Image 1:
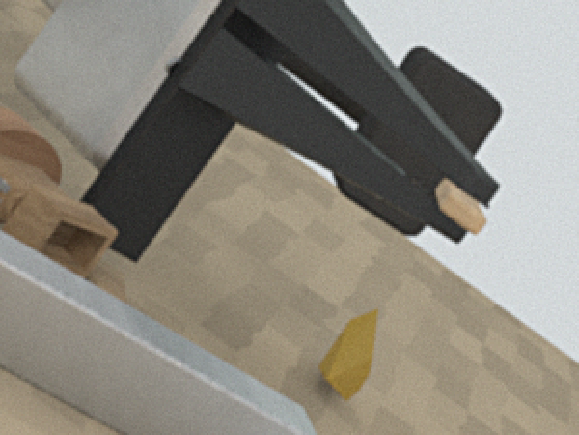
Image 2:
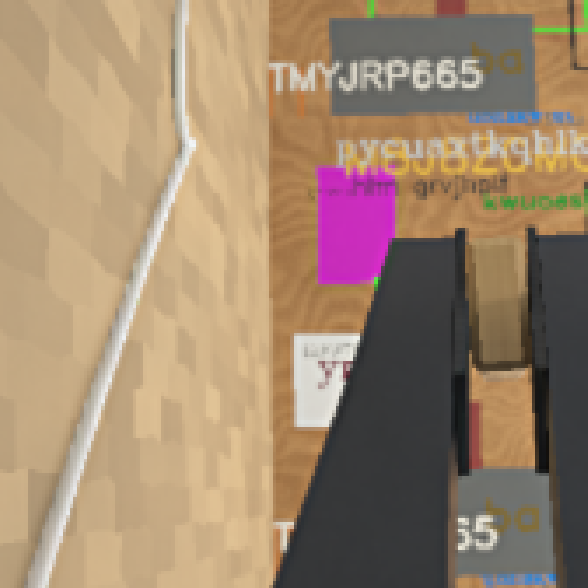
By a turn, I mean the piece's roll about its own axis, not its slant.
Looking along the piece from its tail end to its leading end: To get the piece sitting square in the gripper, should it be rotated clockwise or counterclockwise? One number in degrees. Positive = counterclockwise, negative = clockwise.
-2
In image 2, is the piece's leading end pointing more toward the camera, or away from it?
away
